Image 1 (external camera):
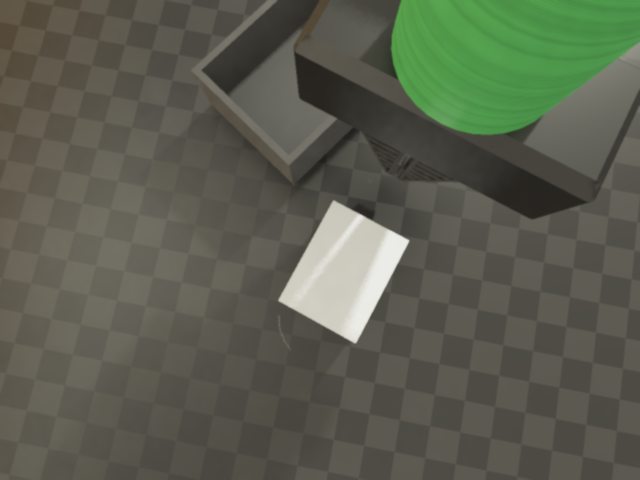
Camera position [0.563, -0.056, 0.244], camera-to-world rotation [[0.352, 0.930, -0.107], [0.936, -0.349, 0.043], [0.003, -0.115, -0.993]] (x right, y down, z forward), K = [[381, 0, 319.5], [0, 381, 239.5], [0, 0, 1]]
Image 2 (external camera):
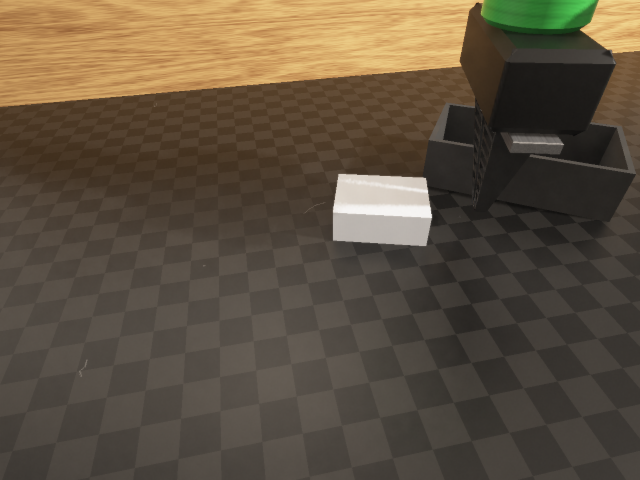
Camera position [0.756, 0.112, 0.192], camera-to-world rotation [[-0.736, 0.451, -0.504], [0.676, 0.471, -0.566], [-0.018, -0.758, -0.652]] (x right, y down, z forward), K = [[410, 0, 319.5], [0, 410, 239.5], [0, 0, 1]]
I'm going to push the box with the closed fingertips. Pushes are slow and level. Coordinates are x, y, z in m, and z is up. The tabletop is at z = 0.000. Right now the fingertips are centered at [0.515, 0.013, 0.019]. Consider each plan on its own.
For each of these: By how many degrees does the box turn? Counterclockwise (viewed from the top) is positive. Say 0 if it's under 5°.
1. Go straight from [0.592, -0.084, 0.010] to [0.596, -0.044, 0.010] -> 18
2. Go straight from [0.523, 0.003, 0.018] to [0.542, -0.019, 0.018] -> 0
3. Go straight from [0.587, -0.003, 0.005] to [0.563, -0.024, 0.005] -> 10
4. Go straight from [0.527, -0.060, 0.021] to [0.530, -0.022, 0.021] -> -27
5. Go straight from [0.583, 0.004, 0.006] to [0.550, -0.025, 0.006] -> 36
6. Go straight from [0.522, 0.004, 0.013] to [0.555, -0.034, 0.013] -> 0
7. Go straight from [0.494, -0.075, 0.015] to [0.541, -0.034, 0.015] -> -21
